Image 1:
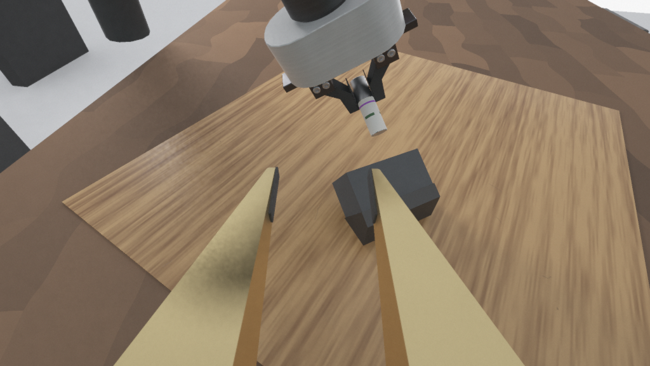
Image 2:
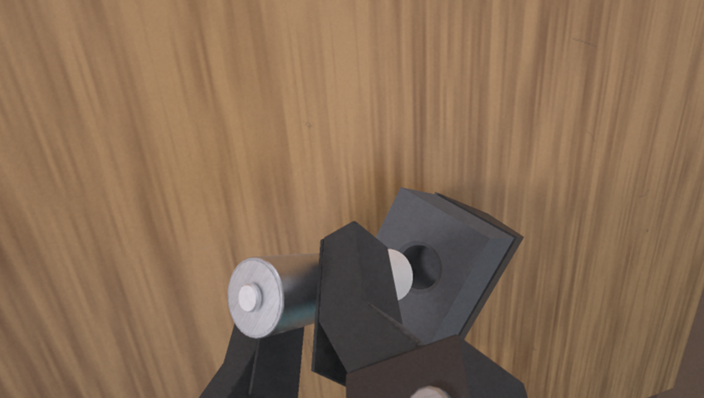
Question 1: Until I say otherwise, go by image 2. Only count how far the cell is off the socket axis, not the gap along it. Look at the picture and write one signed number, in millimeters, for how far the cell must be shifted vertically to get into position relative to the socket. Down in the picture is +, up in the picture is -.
-1.0 mm
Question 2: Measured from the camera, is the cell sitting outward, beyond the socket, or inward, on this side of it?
Inward
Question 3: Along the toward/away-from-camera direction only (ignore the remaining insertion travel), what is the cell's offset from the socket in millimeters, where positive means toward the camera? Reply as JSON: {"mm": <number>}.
{"mm": 3.0}
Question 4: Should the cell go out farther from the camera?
Yes
